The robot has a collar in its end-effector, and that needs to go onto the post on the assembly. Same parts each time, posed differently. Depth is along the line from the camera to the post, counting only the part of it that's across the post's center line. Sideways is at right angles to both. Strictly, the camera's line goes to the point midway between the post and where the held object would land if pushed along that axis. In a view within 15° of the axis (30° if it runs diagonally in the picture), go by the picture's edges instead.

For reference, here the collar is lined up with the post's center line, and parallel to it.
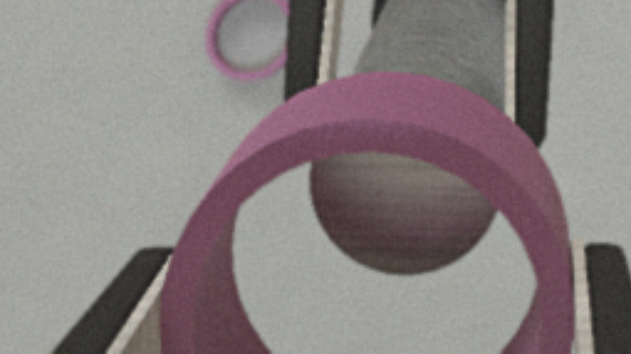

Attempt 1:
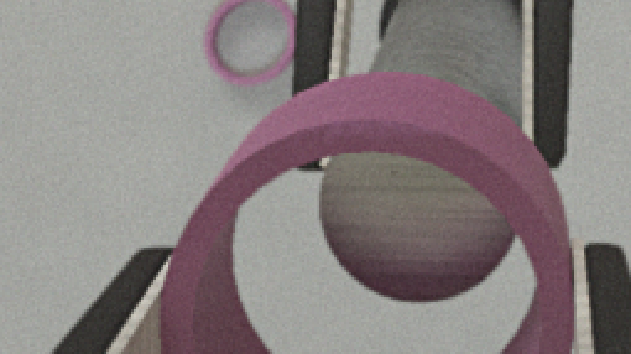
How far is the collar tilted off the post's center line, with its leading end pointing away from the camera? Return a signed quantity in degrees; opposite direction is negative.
0

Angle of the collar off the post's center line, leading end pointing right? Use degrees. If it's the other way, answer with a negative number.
0
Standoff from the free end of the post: 10.1 mm

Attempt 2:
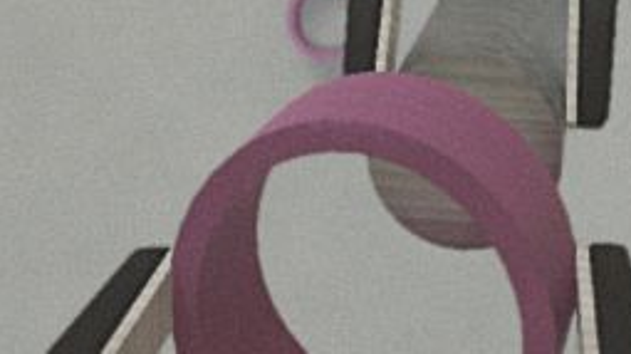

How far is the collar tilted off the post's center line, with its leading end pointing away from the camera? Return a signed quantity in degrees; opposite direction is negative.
-3

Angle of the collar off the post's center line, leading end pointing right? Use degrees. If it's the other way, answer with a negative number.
7
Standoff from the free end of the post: 13.4 mm

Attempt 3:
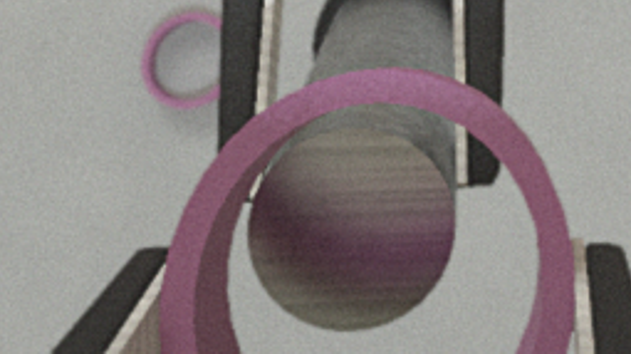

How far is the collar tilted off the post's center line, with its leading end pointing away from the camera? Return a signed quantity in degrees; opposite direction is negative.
19

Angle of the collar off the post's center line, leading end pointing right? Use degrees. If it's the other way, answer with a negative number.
5
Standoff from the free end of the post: 8.8 mm

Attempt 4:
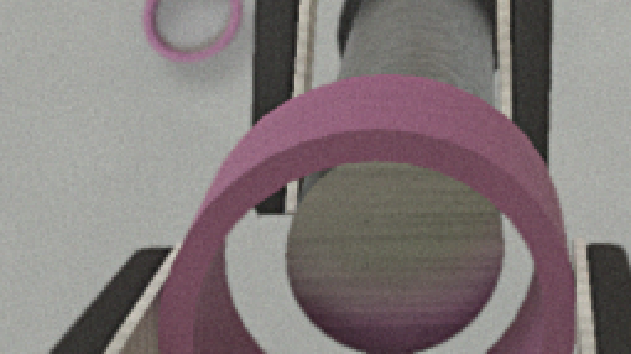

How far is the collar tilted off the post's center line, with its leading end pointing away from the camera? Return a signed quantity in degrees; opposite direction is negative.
0

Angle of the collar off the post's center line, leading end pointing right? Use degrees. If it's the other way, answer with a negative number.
0
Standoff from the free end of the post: 2.0 mm

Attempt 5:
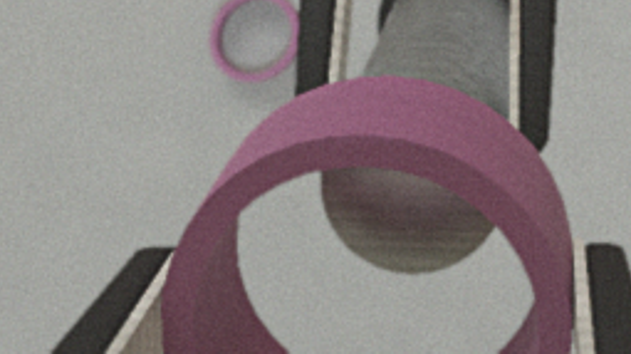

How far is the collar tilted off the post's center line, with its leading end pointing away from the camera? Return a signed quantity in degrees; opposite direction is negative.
-5

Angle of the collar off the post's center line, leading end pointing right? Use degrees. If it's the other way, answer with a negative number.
1
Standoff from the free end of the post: 20.4 mm

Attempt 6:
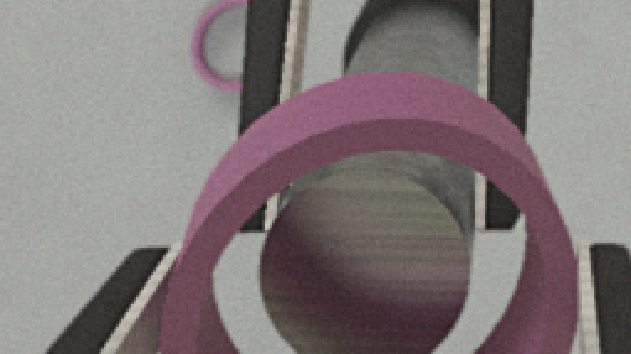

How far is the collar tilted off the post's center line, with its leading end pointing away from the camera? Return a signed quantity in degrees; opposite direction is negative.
4

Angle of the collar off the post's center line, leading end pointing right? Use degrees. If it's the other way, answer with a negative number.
-11
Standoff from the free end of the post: 5.4 mm

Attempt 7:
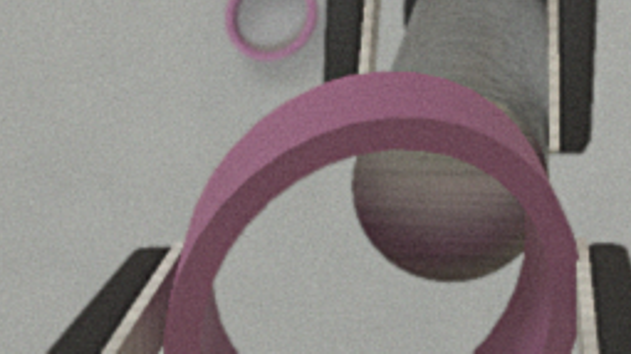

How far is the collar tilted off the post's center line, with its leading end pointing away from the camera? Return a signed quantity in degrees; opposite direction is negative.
5

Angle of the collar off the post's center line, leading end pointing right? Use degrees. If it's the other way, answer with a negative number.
-13
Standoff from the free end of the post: 13.3 mm
